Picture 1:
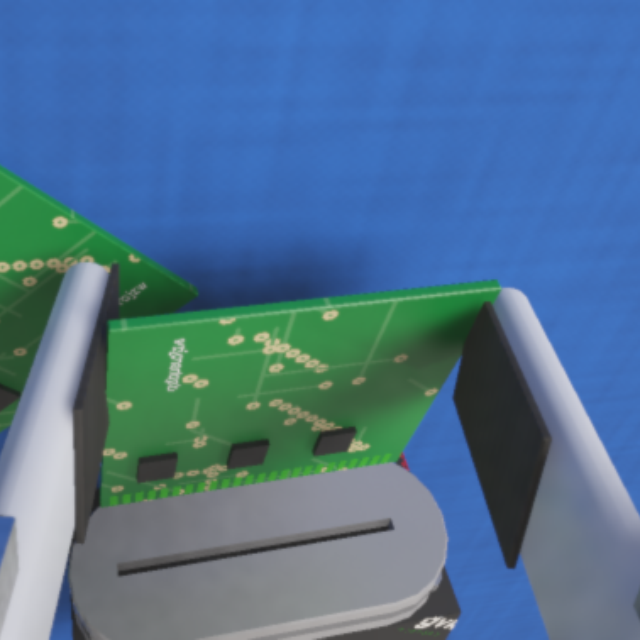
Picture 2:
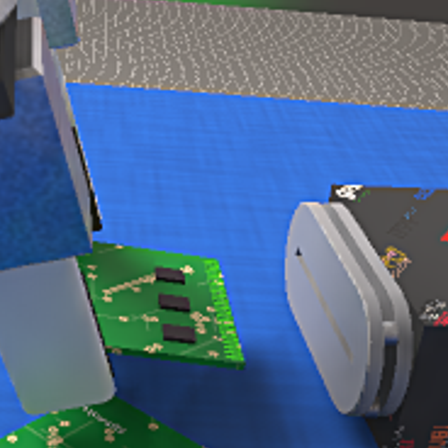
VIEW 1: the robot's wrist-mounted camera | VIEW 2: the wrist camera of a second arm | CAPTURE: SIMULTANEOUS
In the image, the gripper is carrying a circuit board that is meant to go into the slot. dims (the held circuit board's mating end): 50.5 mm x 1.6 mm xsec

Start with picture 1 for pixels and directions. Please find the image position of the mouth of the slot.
(259, 546)
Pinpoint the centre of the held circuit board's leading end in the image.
(253, 479)
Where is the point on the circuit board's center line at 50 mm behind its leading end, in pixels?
(312, 311)
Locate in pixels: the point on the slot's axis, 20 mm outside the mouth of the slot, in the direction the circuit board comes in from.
(267, 492)
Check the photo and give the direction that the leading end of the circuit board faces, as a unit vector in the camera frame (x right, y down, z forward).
[-0.13, 0.69, 0.71]
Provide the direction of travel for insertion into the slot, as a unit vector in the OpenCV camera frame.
[-0.05, 0.75, 0.66]
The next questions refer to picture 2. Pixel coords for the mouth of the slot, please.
(322, 300)
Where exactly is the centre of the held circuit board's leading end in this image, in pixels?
(230, 309)
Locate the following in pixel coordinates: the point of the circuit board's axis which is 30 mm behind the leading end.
(98, 291)
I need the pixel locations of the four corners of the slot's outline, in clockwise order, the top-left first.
(297, 246), (353, 355), (351, 365), (295, 255)
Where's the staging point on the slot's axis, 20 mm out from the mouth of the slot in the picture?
(237, 298)
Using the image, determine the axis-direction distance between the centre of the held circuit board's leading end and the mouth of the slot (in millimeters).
21.8 mm
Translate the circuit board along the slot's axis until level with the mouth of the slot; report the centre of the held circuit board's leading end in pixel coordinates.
(323, 311)
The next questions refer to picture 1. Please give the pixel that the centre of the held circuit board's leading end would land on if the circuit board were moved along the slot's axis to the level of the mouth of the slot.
(245, 539)
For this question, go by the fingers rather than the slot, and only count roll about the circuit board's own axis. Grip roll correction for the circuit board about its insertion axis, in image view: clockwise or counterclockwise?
clockwise
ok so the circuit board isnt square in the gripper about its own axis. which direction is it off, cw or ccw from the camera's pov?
ccw
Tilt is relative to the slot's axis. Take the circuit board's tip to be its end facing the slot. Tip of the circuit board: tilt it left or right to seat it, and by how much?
Right by 5°
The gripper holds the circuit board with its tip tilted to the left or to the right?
The tip is tilted to the left.
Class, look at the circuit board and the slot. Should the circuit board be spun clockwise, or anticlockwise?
clockwise
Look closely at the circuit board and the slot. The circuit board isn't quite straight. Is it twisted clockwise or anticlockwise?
anticlockwise
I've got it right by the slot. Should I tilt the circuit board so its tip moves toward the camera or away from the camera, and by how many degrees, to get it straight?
Tip toward the camera, 4°
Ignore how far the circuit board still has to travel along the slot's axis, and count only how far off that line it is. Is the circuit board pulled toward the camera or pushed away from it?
pushed
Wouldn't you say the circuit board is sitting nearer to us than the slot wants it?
No
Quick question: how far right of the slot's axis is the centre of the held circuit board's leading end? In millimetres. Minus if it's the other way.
-2.7
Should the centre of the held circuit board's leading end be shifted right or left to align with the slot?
Right
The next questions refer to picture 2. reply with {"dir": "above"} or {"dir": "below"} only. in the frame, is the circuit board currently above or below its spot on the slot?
{"dir": "below"}
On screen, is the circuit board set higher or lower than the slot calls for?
lower
